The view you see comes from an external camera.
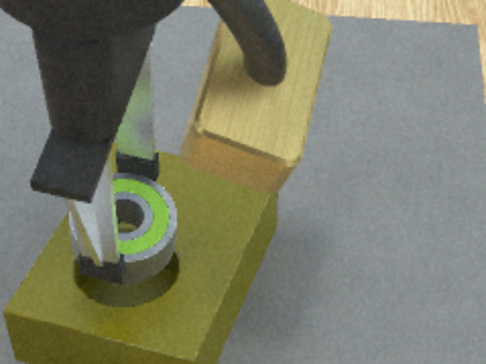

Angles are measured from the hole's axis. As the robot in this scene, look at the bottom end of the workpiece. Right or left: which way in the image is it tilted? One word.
left
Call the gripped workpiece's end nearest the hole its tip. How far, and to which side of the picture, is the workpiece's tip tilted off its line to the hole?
3.9° to the left
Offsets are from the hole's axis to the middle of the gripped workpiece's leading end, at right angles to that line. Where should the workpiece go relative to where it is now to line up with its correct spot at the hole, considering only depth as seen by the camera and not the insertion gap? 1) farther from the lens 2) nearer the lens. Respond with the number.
2
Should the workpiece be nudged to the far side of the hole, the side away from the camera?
No
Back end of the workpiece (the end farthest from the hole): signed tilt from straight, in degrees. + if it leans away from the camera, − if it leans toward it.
-13.3°
